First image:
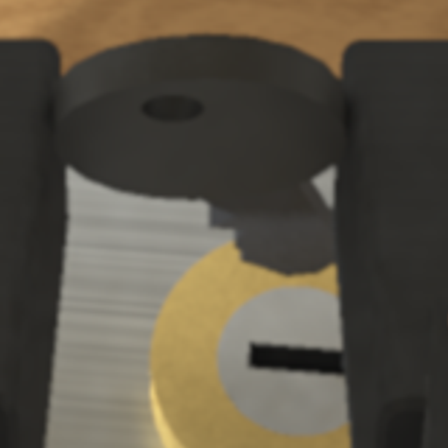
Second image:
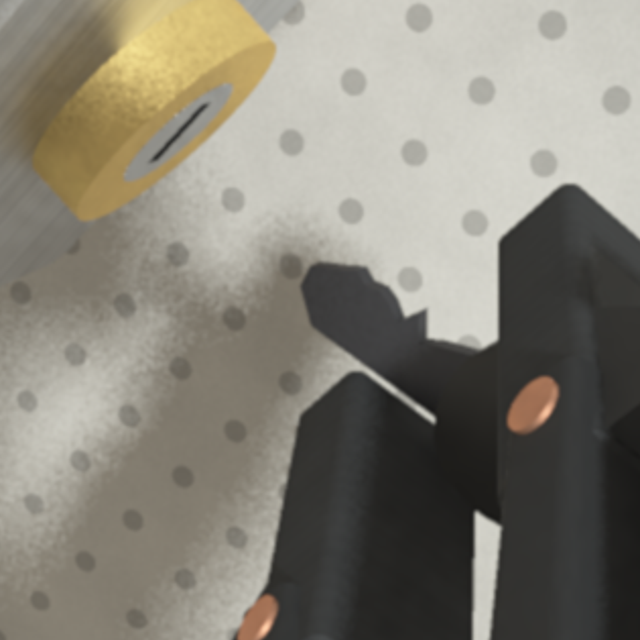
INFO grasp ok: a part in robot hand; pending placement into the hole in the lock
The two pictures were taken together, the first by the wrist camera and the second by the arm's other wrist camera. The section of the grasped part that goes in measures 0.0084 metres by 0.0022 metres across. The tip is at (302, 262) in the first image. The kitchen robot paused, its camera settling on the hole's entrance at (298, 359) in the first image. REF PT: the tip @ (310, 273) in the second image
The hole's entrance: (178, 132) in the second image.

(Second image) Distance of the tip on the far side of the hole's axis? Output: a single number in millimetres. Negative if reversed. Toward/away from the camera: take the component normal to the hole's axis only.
-0.5
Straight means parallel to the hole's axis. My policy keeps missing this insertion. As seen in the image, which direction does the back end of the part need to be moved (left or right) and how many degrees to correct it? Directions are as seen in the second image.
Left, 11.5 degrees
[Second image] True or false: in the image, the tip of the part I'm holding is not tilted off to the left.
False
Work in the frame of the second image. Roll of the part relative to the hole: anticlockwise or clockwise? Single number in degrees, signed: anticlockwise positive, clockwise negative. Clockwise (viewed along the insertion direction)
+4.4
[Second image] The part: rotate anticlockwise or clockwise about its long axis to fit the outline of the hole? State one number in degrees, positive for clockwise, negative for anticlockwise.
+4.4
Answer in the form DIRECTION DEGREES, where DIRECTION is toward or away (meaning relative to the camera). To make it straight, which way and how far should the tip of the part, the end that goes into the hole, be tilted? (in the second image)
toward 14.5
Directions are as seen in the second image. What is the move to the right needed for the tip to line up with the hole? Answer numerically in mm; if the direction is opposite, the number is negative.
-0.4
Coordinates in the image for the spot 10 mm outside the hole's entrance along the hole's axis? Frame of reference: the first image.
(303, 310)
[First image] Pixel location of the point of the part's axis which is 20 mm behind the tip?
(231, 167)
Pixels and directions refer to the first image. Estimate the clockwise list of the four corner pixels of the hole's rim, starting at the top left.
(249, 342), (349, 350), (347, 377), (247, 368)
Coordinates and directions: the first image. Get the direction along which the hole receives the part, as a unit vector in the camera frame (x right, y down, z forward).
[0.05, 0.53, 0.85]
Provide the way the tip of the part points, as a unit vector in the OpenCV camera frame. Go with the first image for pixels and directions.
[0.34, 0.41, 0.85]
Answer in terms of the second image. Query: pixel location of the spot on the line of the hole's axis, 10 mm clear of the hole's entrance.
(245, 207)
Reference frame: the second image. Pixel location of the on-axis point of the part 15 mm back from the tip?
(428, 359)
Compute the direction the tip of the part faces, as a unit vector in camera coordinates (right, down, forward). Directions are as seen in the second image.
[-0.79, -0.57, 0.21]
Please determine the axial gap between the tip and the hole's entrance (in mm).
19.3 mm
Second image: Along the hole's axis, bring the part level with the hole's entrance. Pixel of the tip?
(180, 129)
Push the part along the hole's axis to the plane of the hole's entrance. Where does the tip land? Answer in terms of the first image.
(291, 362)
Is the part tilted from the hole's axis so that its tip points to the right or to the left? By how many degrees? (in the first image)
right, 16.1°
